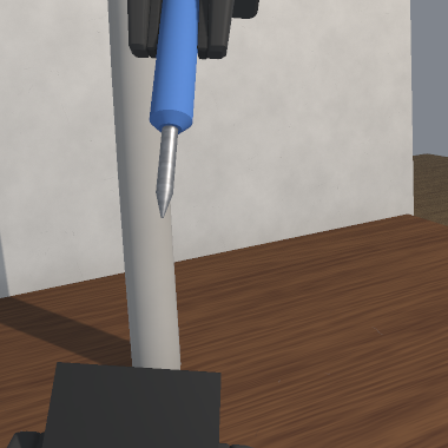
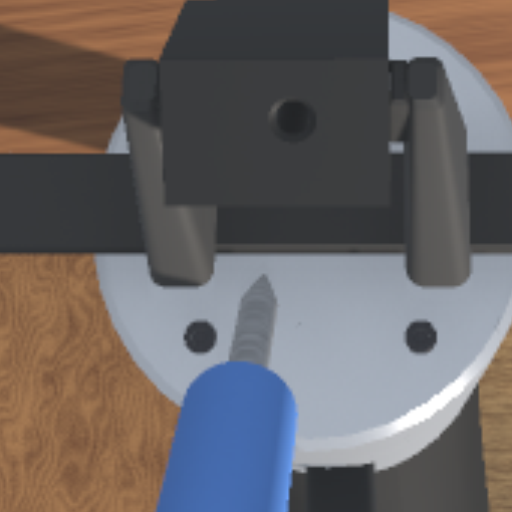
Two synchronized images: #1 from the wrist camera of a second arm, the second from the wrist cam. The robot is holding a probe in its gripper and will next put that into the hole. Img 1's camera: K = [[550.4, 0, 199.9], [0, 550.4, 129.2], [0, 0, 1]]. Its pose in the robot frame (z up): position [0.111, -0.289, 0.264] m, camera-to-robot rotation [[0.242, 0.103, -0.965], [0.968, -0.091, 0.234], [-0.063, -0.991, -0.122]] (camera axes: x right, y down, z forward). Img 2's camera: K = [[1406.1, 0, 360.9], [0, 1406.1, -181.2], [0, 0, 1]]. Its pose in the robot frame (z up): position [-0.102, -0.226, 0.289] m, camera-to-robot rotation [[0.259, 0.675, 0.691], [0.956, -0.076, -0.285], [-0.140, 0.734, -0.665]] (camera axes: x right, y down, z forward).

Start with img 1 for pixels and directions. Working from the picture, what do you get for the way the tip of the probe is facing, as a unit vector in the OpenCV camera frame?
[-0.05, 0.86, -0.50]
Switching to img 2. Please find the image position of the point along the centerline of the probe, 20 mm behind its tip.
(240, 407)
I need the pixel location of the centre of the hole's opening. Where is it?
(292, 119)
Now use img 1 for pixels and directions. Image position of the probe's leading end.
(162, 217)
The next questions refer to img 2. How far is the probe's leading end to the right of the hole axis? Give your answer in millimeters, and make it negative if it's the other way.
0
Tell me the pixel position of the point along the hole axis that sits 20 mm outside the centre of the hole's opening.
(278, 202)
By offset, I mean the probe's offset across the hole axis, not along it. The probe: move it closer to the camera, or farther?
Closer
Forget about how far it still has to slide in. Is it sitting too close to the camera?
No
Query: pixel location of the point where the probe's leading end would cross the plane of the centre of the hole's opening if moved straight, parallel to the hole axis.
(284, 154)
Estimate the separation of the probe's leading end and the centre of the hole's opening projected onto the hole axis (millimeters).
26 mm
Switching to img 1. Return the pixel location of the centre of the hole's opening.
(154, 375)
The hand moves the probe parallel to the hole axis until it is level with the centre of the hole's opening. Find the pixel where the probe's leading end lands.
(147, 372)
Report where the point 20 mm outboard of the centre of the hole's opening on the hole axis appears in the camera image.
(164, 258)
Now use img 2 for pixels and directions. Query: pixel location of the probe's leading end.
(264, 276)
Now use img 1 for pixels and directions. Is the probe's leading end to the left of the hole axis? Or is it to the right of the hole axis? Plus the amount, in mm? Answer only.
left, 1 mm
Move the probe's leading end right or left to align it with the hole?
right
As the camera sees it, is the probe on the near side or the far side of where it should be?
the near side
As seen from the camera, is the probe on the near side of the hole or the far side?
near
